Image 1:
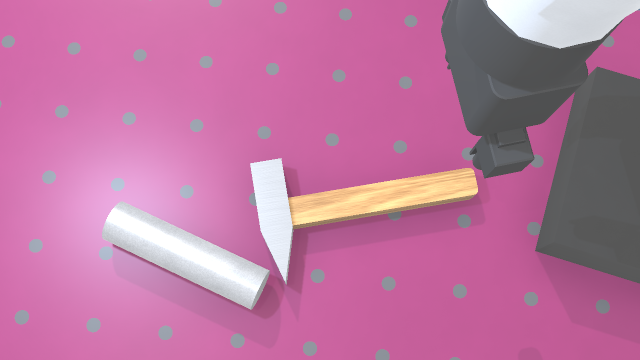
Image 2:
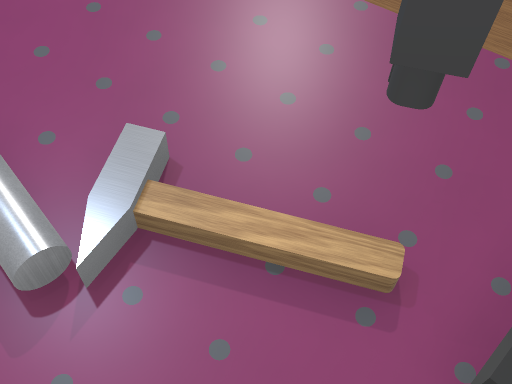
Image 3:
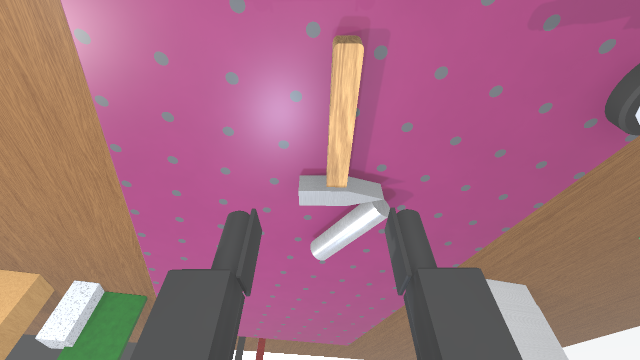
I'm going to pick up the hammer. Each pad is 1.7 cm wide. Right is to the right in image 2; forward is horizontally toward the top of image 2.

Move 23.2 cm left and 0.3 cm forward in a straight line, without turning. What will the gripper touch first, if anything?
Nothing
